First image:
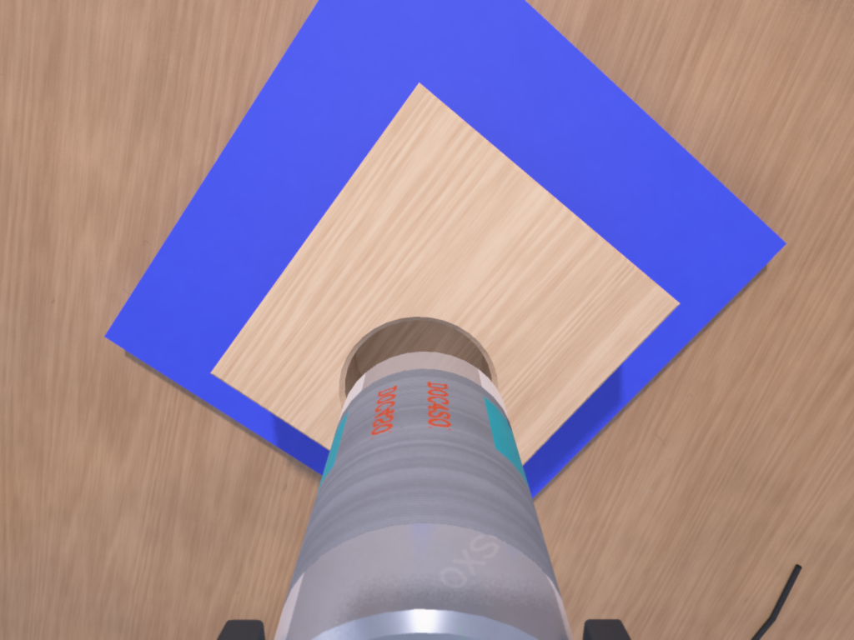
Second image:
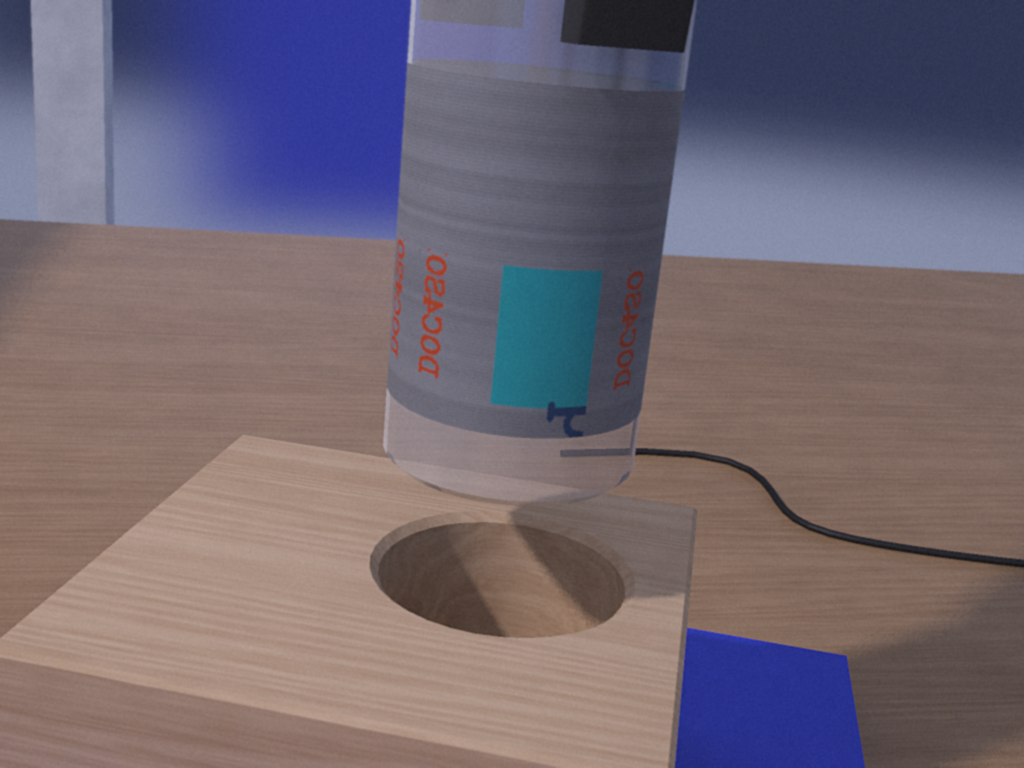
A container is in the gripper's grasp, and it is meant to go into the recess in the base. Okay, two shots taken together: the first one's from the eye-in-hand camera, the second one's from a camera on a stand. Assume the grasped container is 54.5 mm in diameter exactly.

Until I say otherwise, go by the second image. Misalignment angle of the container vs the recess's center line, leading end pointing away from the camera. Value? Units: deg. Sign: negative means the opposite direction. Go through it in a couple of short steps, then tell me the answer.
Leading end at (507, 457)
50 mm back along its center line: (530, 231)
If it were straight, that would be at (530, 231)
The difference has a component of 0.0 px further from the camera
At about 0.93 px/mm, that's 0.0 / 0.93 = 0.0 mm
Its tail end leans asin(0.0 / 50) = 0° that way
=> 0

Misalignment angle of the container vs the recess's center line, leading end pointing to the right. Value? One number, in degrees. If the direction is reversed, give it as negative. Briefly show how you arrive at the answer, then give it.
Leading end at (507, 457)
50 mm back along its center line: (530, 231)
If it were straight, that would be at (530, 231)
The difference has a component of 0.0 px to the left
At about 4.88 px/mm, that's 0.0 / 4.88 = 0.0 mm
Its tail end leans asin(0.0 / 50) = 0° that way
=> 0

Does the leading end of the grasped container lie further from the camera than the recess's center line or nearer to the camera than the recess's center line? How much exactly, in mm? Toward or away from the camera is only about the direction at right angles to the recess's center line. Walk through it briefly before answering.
The second image: leading end at (507, 457), recess at (502, 568)
The first image: leading end at (424, 426), recess at (418, 392)
Let g be the gap along the axis, d the offset away from the second image's camera, and s the offset to the right in the second image
s ≈ -1.4 mm
In the second image it looks 23.8 mm out along the axis: 0.89 g + 0.46 d = 23.8
In the first image it looks 2.1 mm across the axis (right is positive): 0.88 d - 0.47 s = 2.1
Solving: g = 25.9 mm, d = 1.6 mm
=> Further, 1.6 mm
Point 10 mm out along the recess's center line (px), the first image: (418, 404)
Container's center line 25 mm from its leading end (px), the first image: (424, 470)
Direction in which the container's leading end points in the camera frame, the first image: [0.00, -0.32, 0.95]
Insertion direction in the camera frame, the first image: [0.00, -0.32, 0.95]
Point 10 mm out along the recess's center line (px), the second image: (507, 527)
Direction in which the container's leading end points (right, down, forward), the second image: [-0.09, 0.94, 0.31]
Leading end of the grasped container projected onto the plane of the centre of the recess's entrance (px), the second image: (497, 563)
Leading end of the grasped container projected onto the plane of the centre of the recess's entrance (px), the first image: (424, 391)
